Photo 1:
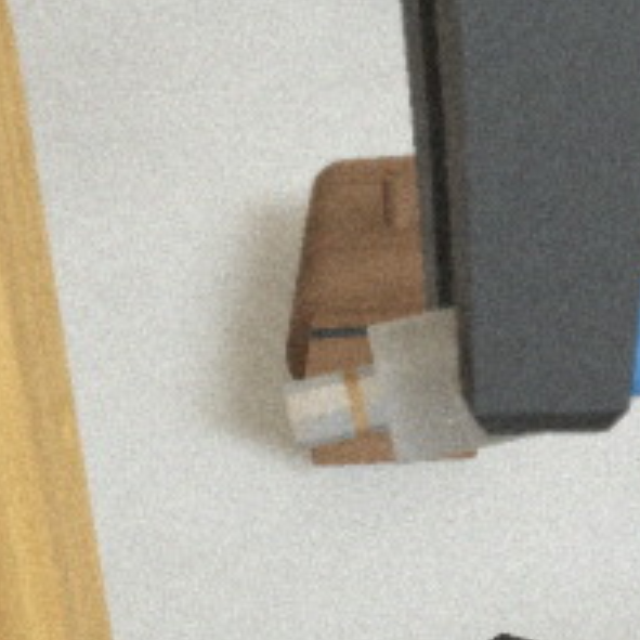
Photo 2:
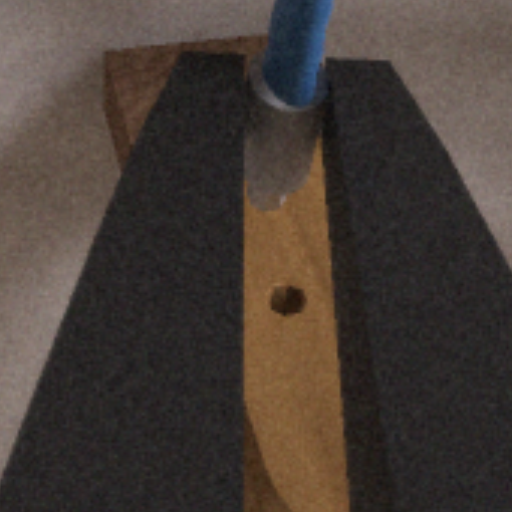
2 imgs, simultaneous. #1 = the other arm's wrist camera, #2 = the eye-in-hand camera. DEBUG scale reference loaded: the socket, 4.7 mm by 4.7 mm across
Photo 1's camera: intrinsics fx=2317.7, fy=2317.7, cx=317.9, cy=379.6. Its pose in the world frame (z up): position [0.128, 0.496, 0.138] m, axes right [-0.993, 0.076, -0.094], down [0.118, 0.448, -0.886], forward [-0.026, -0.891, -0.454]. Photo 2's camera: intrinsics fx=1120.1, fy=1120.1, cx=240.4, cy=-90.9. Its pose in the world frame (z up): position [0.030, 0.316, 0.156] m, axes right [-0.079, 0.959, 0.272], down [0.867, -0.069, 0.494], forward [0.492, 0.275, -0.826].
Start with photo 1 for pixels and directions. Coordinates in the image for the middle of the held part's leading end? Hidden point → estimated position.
(290, 417)

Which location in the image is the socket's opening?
(66, 428)

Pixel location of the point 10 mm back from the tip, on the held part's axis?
(430, 386)

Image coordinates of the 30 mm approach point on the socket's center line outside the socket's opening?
(507, 375)

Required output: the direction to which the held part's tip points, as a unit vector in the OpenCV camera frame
[-0.98, 0.22, 0.03]

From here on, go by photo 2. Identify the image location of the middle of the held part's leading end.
(265, 197)

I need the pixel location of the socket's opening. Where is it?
(286, 298)

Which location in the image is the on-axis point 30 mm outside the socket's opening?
(312, 113)

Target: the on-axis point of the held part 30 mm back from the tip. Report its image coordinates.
(301, 10)

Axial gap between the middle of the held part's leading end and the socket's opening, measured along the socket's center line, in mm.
15.1 mm

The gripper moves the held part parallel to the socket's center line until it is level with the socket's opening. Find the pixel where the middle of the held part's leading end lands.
(255, 285)

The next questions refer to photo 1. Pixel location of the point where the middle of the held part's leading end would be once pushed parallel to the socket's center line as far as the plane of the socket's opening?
(73, 443)

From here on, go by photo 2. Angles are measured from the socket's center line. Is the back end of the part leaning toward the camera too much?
Yes

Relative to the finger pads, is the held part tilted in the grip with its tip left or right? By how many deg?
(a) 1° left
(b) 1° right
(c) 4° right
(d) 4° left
d

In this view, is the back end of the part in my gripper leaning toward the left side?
No

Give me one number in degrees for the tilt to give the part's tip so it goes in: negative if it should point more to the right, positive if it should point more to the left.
-3°

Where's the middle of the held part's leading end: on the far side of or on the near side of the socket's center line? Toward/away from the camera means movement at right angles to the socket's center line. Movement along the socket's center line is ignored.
far side

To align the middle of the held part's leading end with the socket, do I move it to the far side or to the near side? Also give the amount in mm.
near side, 1.4 mm

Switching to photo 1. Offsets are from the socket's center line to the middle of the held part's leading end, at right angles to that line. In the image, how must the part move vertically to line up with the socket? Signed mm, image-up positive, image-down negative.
+1.1 mm

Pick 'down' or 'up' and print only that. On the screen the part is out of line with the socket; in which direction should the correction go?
up
